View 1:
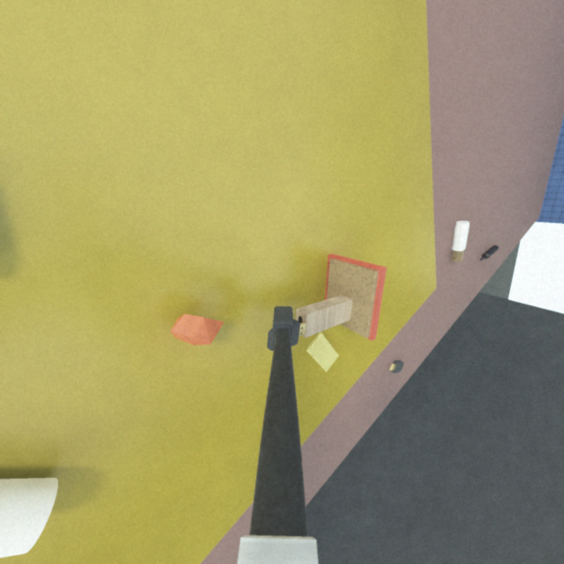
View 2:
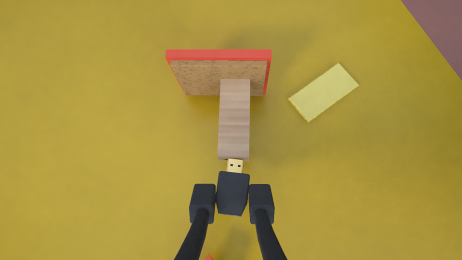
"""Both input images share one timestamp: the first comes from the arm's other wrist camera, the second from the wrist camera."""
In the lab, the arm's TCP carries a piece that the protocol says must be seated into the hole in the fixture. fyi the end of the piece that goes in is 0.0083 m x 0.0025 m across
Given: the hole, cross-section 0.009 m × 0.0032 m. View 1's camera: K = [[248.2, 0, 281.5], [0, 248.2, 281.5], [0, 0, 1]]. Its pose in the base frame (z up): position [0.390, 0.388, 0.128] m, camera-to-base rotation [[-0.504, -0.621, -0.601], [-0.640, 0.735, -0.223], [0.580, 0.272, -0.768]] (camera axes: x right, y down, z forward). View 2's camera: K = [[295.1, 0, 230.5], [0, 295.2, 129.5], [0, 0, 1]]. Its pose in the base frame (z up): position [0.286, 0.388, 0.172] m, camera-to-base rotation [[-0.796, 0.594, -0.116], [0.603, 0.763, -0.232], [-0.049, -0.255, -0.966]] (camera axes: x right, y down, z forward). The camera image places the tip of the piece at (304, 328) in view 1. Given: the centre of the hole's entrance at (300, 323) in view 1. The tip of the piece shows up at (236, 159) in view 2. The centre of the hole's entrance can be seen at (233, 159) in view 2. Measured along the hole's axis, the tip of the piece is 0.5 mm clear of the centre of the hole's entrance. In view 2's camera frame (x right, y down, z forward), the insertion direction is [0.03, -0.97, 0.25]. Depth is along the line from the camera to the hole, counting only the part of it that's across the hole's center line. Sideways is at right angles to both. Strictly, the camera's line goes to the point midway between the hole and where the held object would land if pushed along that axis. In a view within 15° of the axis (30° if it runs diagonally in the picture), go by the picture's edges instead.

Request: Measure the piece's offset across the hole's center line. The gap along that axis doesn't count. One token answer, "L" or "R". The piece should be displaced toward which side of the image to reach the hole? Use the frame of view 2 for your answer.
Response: L
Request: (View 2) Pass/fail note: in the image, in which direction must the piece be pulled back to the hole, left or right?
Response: Left
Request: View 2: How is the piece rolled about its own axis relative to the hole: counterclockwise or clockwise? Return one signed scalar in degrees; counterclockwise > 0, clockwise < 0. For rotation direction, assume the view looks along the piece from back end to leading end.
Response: -2
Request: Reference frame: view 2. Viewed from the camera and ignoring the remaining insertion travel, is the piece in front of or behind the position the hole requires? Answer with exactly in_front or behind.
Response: in_front
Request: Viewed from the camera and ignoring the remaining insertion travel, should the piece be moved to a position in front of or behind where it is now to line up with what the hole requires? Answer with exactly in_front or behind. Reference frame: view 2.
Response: behind
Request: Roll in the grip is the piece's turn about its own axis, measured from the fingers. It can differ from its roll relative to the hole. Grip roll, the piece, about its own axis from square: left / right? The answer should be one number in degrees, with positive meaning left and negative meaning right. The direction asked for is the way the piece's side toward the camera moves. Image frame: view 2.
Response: 0
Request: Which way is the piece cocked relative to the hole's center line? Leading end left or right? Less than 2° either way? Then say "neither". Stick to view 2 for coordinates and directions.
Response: Right
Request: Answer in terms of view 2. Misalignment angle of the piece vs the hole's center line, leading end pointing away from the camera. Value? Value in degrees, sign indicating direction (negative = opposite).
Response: +5
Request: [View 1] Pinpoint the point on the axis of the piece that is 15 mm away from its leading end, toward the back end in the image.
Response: (285, 335)
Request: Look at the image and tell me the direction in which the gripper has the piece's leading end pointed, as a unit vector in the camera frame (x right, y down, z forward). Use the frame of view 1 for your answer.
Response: [0.75, -0.13, 0.65]
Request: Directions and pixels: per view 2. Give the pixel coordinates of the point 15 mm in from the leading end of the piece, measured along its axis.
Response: (232, 190)
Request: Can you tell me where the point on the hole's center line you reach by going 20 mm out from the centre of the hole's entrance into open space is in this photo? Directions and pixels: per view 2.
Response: (232, 200)
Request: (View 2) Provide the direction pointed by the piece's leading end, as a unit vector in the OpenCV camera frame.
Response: [0.12, -0.93, 0.34]
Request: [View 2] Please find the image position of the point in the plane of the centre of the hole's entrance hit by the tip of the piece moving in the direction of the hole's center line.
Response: (236, 158)
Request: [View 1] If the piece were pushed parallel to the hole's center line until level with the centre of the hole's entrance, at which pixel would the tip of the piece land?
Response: (304, 328)
